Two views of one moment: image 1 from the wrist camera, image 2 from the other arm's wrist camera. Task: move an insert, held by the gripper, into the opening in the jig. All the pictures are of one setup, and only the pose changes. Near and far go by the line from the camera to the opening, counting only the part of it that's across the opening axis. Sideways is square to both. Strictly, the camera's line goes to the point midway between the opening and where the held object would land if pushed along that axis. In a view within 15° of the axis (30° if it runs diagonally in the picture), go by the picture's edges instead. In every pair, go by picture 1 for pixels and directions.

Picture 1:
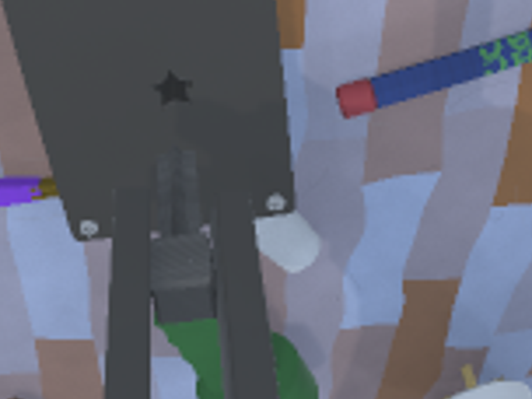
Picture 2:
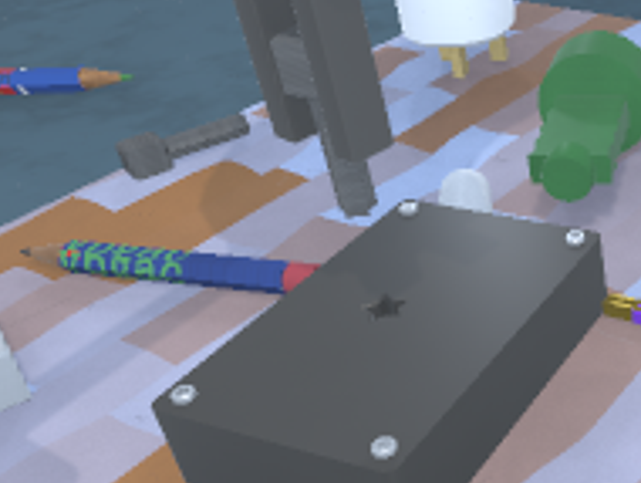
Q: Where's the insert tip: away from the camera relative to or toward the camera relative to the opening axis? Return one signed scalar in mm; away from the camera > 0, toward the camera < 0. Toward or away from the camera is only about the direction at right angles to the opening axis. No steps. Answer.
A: 0
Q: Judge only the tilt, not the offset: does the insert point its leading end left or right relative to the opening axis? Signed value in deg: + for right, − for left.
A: 0
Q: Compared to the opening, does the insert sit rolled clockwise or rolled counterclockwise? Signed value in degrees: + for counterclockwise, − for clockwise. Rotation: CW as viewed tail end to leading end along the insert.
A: 0
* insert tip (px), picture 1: (176, 158)
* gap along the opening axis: 27 mm

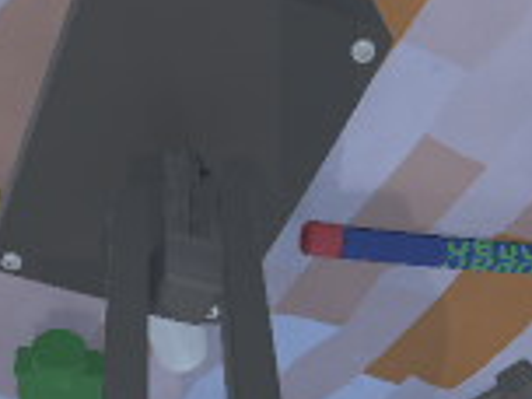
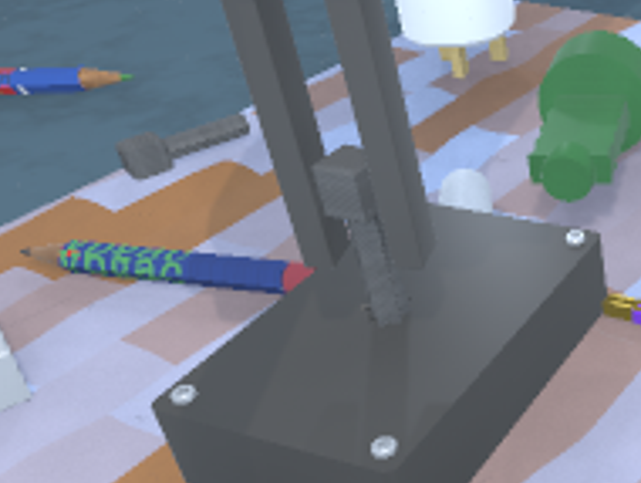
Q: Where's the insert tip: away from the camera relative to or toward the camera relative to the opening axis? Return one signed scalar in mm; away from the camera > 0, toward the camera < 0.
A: -4
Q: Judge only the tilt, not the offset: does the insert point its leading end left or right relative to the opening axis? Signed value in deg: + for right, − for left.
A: 0
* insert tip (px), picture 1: (178, 158)
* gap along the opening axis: 0 mm

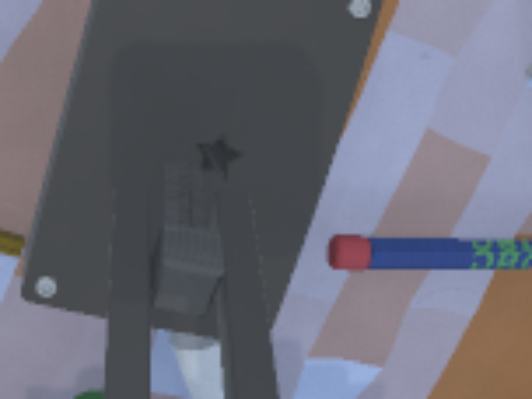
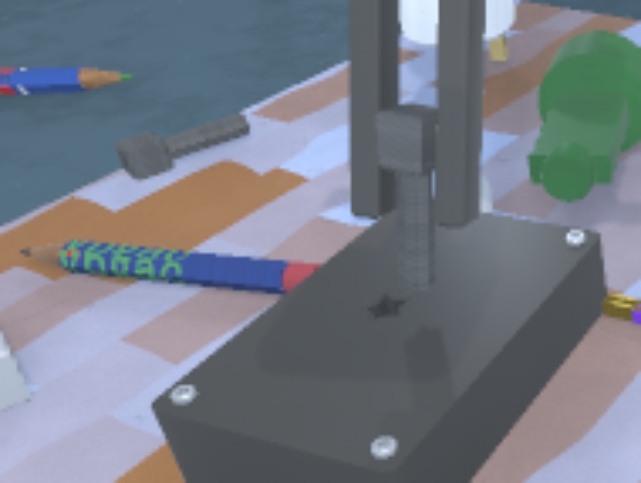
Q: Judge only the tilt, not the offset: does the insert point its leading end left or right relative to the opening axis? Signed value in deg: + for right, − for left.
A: 11
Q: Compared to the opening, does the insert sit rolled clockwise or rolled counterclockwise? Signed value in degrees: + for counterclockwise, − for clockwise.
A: 2
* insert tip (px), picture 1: (181, 167)
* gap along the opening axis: 6 mm

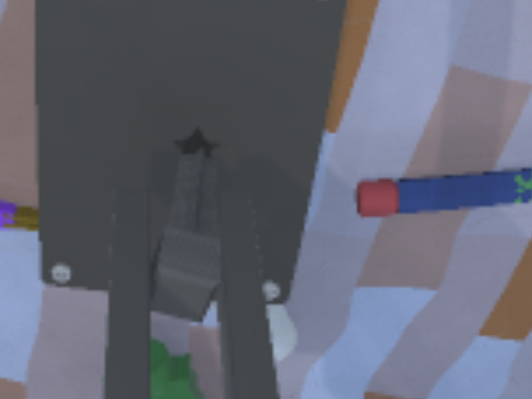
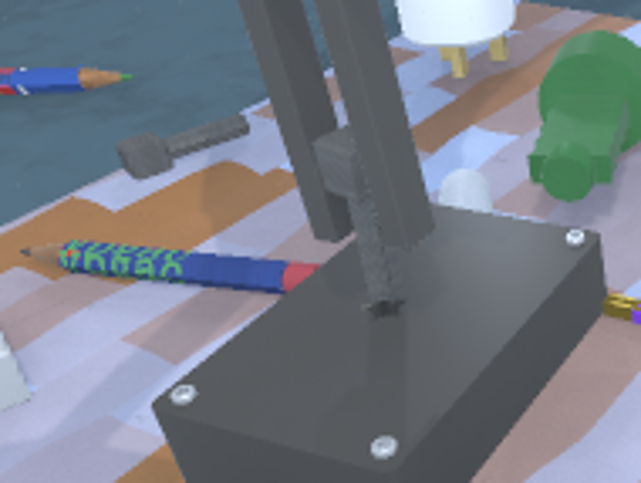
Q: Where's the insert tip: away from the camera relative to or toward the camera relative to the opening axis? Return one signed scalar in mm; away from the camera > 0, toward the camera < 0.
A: 2
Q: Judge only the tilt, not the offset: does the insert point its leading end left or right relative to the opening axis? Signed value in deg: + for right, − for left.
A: 3
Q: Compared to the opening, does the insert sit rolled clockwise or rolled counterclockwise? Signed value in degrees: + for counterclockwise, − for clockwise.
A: -11
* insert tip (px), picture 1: (197, 163)
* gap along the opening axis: 3 mm

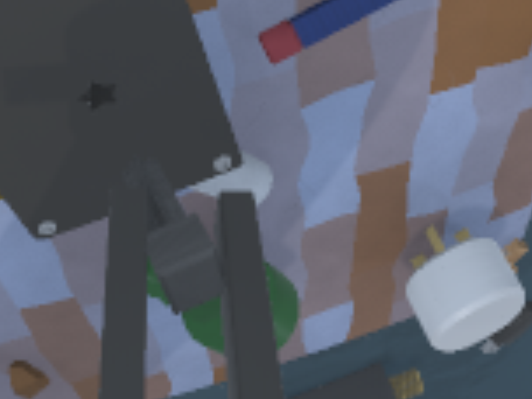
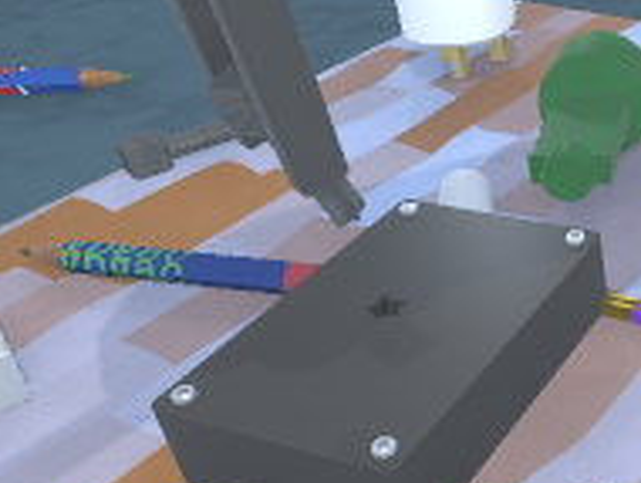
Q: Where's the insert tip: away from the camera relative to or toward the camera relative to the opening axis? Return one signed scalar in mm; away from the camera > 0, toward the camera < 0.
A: 1
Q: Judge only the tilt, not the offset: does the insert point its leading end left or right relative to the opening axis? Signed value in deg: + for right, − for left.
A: -4
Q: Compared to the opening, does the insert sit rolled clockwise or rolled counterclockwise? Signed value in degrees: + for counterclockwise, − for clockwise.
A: -2
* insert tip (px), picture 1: (140, 170)
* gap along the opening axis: 24 mm

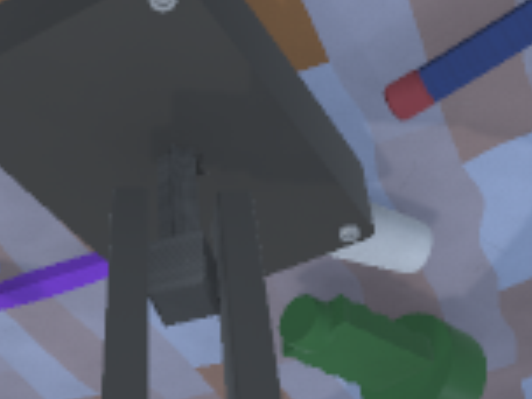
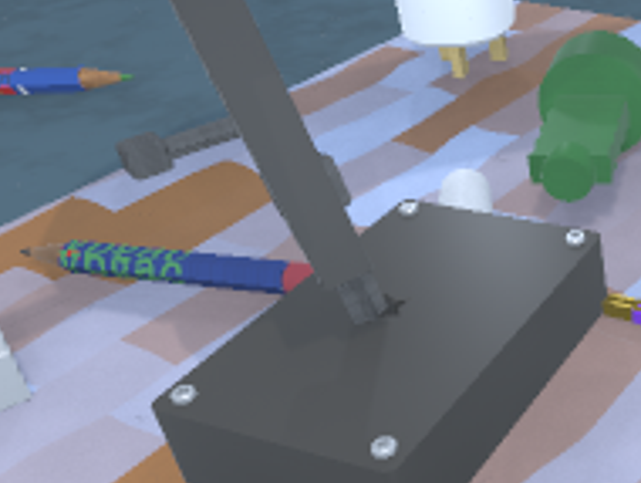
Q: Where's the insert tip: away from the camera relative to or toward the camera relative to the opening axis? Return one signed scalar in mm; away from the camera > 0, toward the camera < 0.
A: -4
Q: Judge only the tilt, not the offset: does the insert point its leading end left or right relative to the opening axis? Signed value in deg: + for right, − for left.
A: -3
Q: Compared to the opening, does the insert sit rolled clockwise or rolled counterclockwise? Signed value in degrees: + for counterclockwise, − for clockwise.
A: -14
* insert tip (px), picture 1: (177, 158)
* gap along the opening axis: 1 mm
